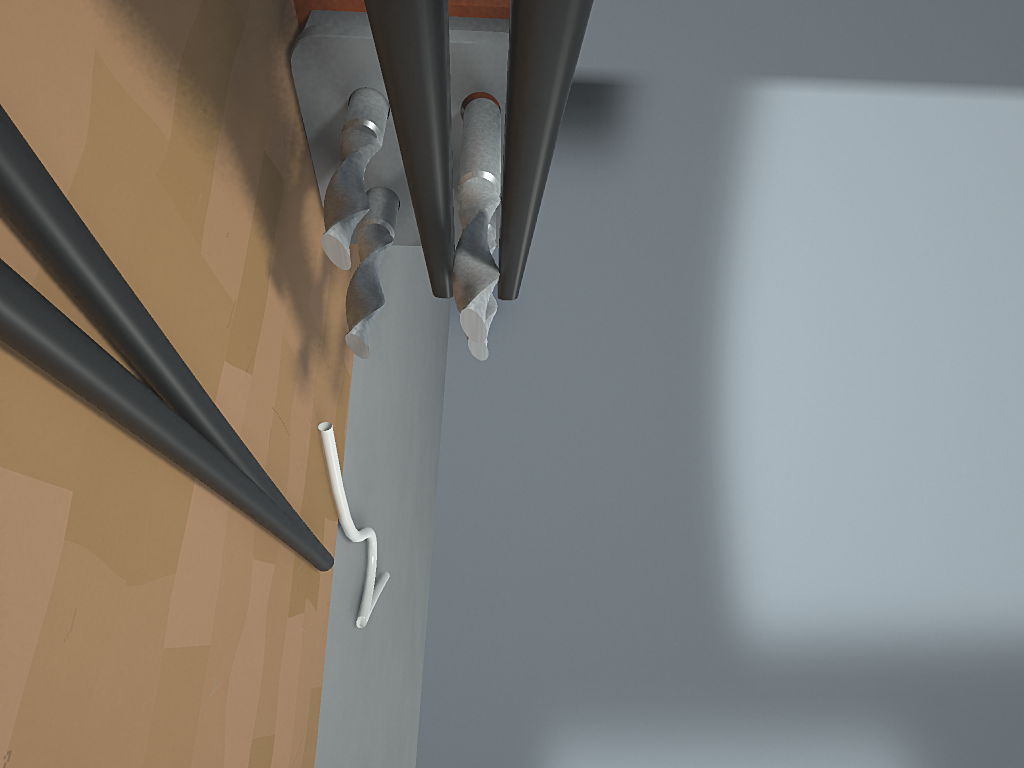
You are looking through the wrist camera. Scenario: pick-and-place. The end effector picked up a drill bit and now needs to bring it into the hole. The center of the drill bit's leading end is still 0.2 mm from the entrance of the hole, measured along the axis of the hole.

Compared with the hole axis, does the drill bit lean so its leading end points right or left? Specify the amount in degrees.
1° right
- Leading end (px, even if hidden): (482, 114)
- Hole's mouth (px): (480, 111)
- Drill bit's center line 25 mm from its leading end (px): (480, 168)
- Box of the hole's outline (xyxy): [460, 91, 500, 130]
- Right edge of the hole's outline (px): (500, 112)
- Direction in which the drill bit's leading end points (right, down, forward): [-0.01, -0.79, 0.61]
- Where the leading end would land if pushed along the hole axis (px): (482, 114)
